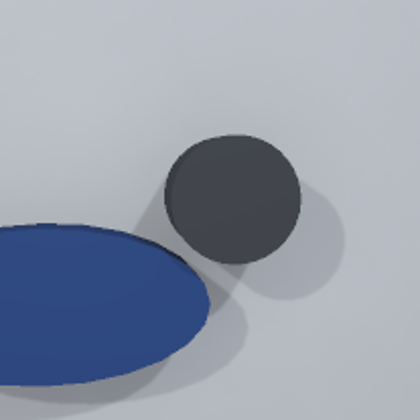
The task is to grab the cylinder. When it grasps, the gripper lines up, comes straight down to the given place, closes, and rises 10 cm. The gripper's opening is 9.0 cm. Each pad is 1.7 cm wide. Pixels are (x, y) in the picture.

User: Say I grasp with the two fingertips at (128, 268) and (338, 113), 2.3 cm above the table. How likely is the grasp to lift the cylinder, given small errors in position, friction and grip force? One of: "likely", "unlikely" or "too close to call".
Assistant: too close to call
